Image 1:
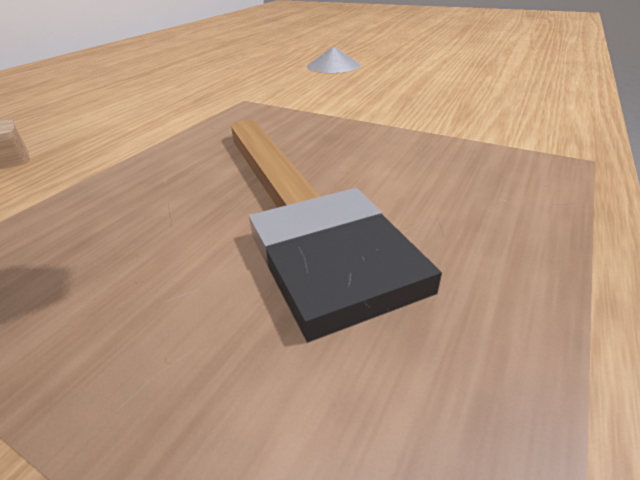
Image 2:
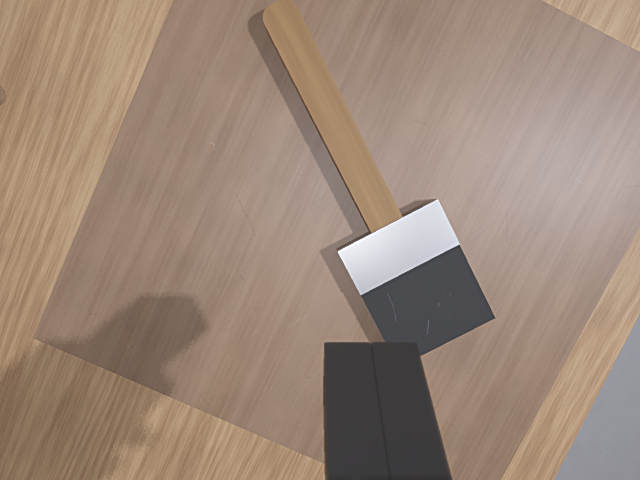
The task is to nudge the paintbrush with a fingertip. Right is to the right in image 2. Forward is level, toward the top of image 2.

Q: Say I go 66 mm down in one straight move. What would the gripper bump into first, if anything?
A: Nothing
